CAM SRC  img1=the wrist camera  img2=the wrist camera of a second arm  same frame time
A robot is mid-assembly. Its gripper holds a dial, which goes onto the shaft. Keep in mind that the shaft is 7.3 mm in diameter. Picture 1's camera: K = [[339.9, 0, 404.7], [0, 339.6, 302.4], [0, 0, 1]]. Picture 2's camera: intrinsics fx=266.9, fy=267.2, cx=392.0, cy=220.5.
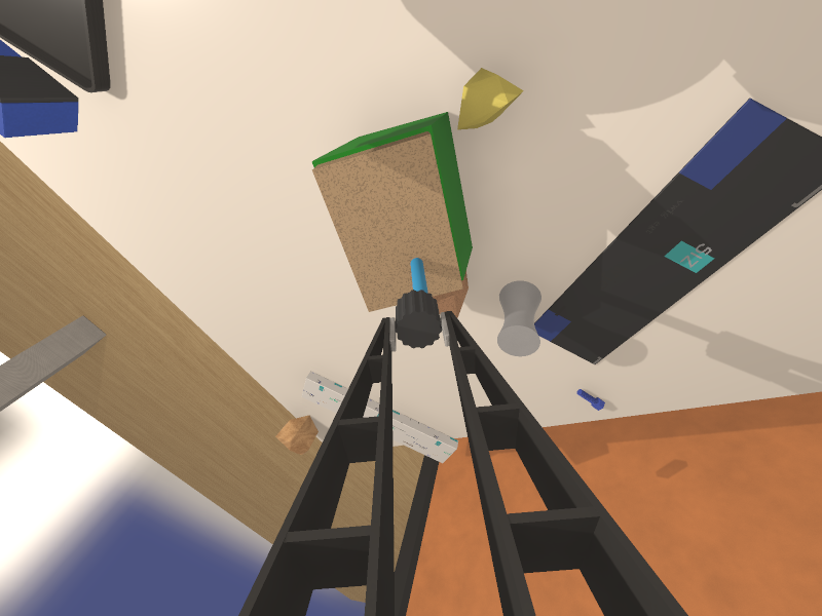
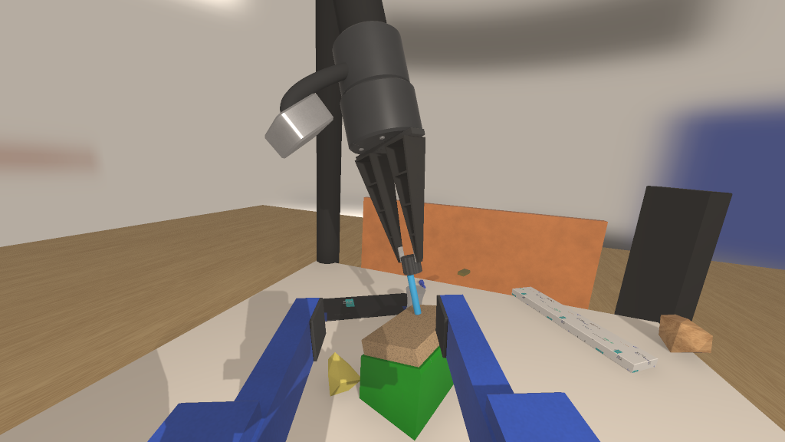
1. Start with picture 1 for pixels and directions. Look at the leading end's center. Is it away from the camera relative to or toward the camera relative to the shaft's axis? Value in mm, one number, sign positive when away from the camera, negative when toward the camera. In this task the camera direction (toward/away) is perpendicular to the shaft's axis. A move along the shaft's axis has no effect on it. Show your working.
Picture 1: leading end at (416, 307), shaft at (421, 301)
Picture 2: leading end at (413, 272), shaft at (410, 274)
Let g be the gap along the axis, d the offset away from picture 1's camera, and s the offset to the right in picture 1
s ≈ -2.7 mm
In picture 1 it looks 2.8 mm out along the axis: 0.53 g + 0.85 d + 0.01 s = 2.8
In picture 2 it looks 1.8 mm out along the axis: 0.98 g + 0.15 d + 0.15 s = 1.8
Solving: g = 1.9 mm, d = 2.1 mm
Answer: 2.1

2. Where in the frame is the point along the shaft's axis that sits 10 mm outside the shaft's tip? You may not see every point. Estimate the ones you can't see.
(423, 312)

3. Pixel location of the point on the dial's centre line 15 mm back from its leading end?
(418, 326)

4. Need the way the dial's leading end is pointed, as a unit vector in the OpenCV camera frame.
[-0.01, -0.53, 0.85]

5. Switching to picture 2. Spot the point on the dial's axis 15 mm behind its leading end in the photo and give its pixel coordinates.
(410, 258)

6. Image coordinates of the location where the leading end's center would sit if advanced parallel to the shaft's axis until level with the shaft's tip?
(413, 274)

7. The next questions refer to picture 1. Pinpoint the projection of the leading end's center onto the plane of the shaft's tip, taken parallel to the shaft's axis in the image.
(416, 305)
